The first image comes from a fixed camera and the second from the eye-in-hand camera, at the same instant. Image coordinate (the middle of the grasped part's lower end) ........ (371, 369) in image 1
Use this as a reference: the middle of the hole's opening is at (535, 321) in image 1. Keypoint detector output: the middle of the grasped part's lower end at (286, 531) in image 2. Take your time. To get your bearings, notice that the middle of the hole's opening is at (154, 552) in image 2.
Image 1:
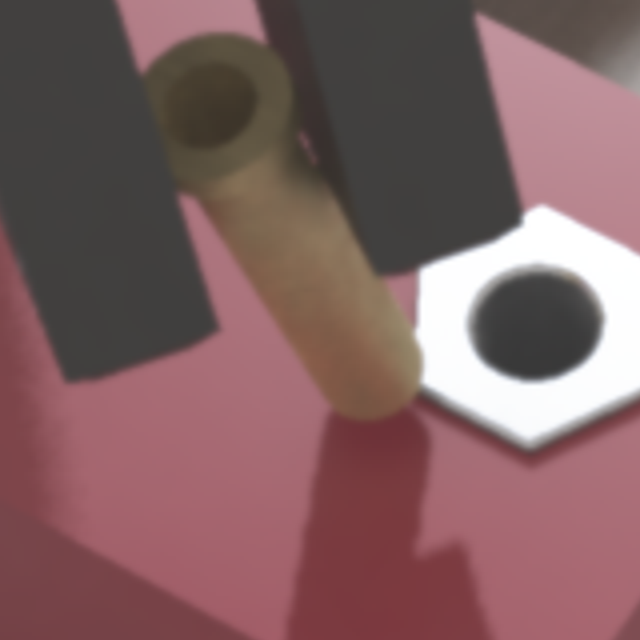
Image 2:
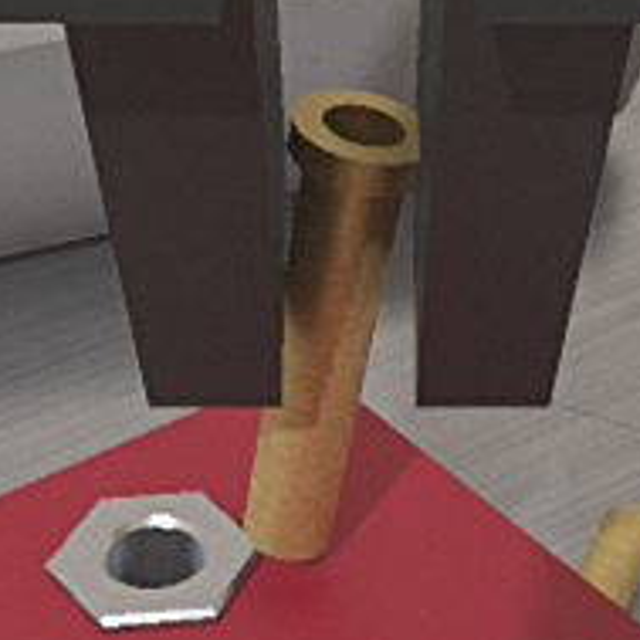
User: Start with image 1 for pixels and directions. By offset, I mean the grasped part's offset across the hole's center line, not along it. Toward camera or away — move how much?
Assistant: 2.4 mm away from the camera.
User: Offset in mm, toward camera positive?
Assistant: 2.4 mm
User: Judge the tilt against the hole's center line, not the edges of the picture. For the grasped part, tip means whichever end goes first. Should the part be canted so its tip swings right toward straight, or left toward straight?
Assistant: Left
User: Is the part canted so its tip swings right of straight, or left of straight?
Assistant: Right
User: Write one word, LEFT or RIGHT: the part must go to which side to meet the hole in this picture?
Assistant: RIGHT
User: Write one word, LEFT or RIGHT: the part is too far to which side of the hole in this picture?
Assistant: LEFT
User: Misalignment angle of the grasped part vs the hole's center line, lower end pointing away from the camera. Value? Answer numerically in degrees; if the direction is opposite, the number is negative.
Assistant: 3
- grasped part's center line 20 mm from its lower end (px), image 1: (270, 204)
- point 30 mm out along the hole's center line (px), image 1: (495, 22)
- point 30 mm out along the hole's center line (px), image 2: (104, 161)
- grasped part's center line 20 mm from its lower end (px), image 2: (333, 289)
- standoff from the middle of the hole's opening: 1.6 mm
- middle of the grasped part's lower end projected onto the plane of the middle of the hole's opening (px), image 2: (287, 548)
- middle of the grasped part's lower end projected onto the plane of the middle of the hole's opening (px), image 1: (374, 383)
